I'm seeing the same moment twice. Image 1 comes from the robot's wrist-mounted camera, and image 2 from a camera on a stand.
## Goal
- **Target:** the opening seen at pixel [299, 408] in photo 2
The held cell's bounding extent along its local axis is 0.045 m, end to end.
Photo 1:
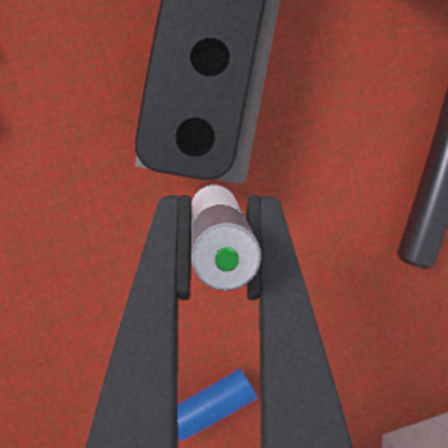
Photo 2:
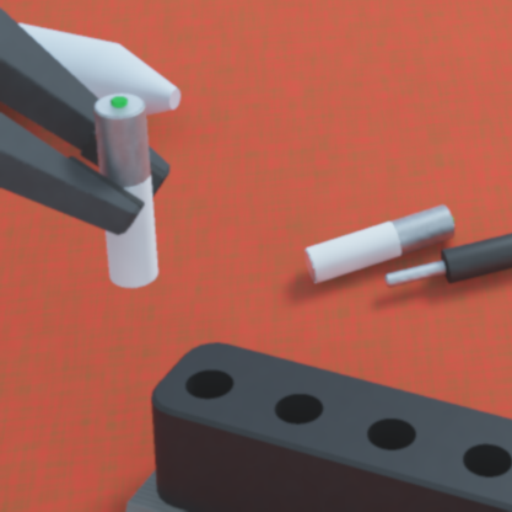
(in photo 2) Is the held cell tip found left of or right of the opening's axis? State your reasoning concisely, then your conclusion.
Leading end at (134, 274), opening at (299, 408)
Gap along the axis ≈ 32.4 mm
Pushed straight in, it lands at (141, 390)
Its miss has a component of 157.0 px left
Scale that way ≈ 4.33 px/mm
Offset = 157.0 / 4.33 = 36.3 mm
So: left
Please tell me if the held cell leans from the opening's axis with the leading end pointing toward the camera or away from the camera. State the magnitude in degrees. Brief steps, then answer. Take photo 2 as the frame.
Leading end at (134, 274)
30 mm back along its center line: (124, 161)
If it were straight, that would be at (126, 157)
The difference has a component of 3.5 px toward the camera
At about 2.22 px/mm, that's 3.5 / 2.22 = 1.6 mm
Its back end leans asin(1.6 / 30) = 3° that way, so its leading end points away from the camera
So: 3 degrees away
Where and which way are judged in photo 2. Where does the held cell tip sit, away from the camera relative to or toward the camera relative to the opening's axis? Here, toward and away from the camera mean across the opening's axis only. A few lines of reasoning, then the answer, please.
Leading end at (134, 274), opening at (299, 408)
Gap along the axis ≈ 32.4 mm
Pushed straight in, it lands at (141, 390)
Its miss has a component of 29.2 px away from the camera
Scale that way ≈ 2.66 px/mm
Offset = 29.2 / 2.66 = 11.0 mm
So: away
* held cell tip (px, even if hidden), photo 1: (213, 207)
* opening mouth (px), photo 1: (209, 56)
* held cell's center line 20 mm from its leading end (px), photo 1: (218, 225)
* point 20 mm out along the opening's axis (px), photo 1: (208, 48)
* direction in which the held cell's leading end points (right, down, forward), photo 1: [-0.11, -0.21, 0.97]
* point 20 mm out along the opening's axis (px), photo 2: (299, 339)
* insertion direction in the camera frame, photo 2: [-0.07, 0.88, 0.46]
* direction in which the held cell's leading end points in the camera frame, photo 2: [-0.07, 0.86, 0.51]
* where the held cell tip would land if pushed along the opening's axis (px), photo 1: (215, 187)
